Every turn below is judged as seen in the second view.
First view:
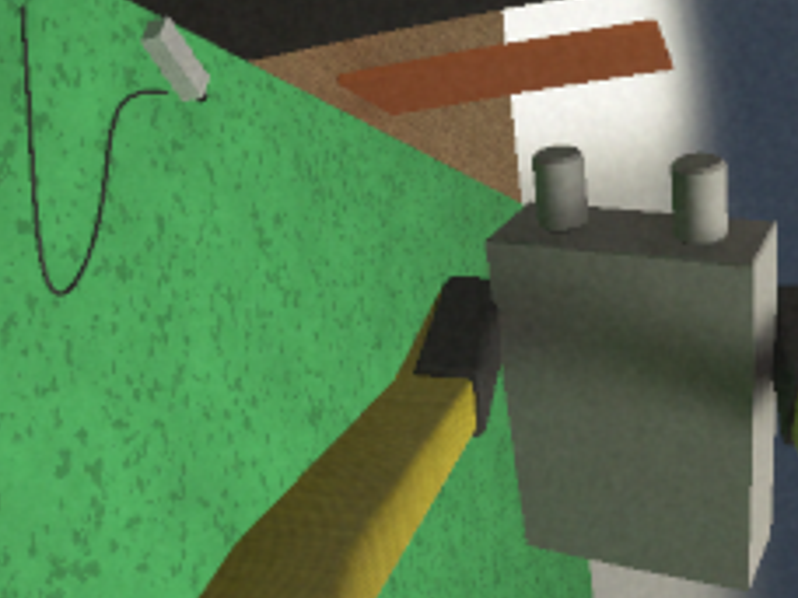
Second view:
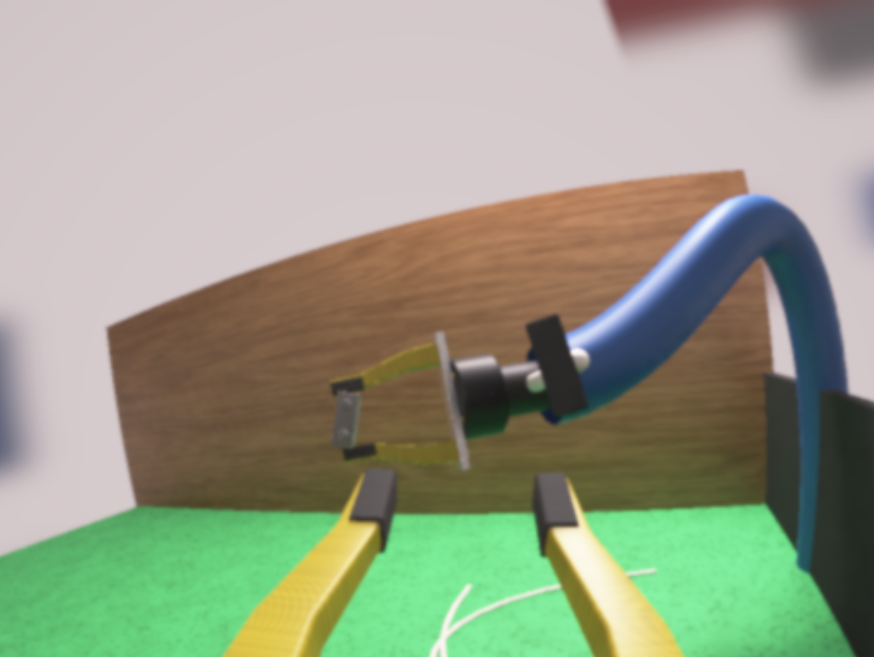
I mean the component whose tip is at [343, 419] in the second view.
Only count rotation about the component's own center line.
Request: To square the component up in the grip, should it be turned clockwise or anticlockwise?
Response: Anticlockwise
